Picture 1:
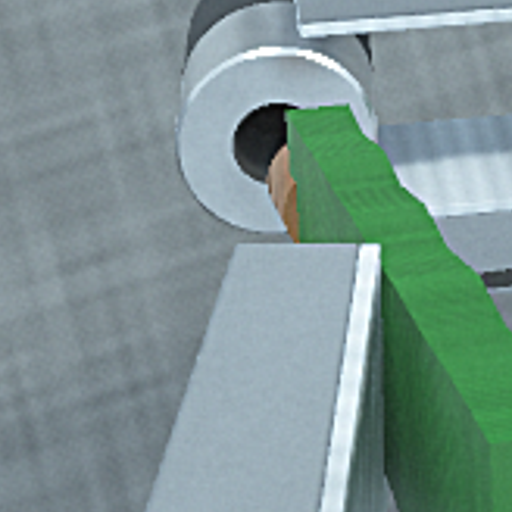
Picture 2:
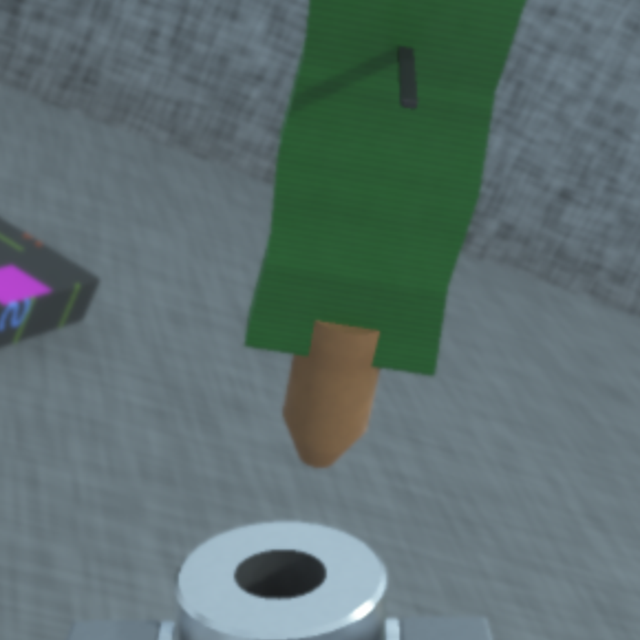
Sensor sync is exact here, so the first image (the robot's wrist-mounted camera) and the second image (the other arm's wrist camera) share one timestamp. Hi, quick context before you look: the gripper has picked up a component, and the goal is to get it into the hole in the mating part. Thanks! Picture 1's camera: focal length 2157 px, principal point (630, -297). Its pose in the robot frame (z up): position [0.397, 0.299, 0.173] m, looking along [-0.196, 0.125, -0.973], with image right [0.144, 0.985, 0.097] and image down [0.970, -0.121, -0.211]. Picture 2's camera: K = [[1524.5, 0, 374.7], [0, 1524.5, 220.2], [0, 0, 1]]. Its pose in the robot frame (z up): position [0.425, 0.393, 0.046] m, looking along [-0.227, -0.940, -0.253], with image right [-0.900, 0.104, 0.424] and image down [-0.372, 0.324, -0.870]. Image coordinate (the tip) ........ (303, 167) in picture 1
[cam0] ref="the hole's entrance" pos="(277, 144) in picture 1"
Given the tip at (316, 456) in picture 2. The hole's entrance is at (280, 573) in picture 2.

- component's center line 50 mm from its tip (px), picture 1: (427, 379)
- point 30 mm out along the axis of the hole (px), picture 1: (273, 322)
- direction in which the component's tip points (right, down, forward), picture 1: [-0.28, -0.03, 0.96]
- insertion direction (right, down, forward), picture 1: [-0.15, -0.22, 0.96]
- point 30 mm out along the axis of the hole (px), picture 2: (272, 216)
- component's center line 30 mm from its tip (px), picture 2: (392, 94)
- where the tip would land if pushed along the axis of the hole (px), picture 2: (318, 588)
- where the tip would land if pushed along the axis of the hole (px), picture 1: (302, 108)
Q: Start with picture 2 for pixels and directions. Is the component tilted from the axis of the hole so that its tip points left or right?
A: left
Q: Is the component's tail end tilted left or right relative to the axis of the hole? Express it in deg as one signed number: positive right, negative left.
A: 10
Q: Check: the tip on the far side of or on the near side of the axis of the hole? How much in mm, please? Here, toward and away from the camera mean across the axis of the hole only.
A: near side, 2.4 mm
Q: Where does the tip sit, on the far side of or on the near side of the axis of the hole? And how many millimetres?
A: near side, 2.4 mm
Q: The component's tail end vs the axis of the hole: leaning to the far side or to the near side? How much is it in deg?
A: near side, 9 deg
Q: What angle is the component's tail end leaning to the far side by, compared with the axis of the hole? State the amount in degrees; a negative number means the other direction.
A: -9
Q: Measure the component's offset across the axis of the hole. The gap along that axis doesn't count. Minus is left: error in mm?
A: 3.0 mm
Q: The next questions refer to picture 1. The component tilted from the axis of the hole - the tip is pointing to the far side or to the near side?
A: far side
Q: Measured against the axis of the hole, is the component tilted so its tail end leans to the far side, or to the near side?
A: near side
